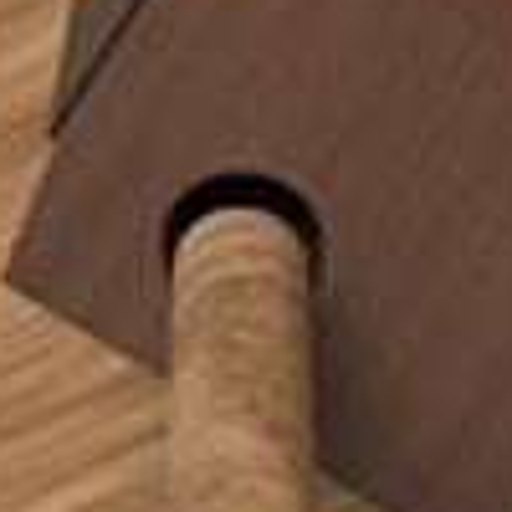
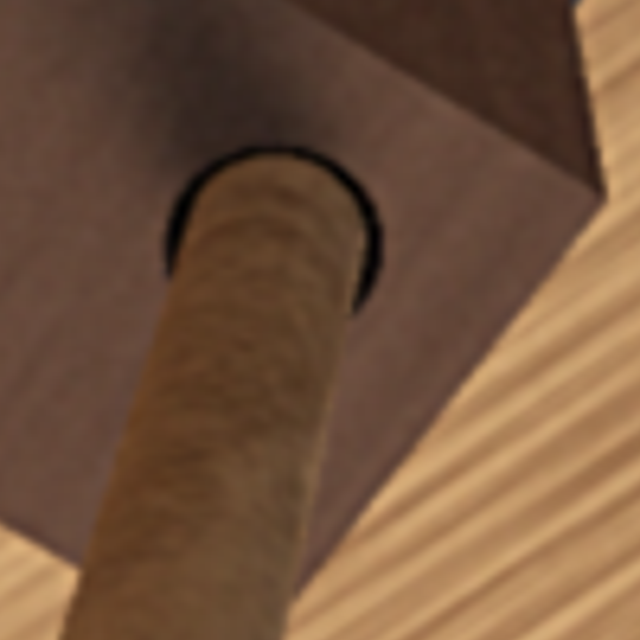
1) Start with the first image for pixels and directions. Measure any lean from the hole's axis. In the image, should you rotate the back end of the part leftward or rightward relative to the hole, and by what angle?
Leftward, 6°

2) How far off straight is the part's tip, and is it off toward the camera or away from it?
2°, toward the camera

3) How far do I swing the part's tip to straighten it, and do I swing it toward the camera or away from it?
2°, away from the camera

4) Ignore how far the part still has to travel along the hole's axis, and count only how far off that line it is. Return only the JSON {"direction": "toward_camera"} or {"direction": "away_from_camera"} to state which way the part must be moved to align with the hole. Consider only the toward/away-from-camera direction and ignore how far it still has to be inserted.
{"direction": "toward_camera"}

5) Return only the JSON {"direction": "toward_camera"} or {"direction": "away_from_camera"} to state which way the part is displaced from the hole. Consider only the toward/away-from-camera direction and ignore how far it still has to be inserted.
{"direction": "away_from_camera"}

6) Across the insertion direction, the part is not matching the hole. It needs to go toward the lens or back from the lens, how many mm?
Toward the lens, 1.1 mm.
